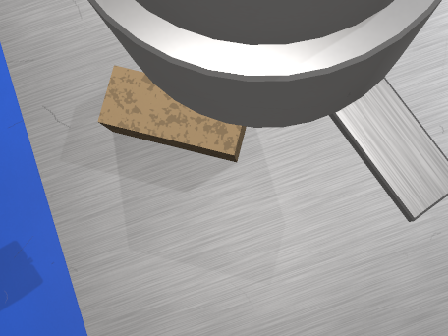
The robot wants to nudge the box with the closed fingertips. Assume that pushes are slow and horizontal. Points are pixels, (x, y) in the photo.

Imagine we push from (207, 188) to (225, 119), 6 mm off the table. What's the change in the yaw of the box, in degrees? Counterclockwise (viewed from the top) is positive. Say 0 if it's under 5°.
47
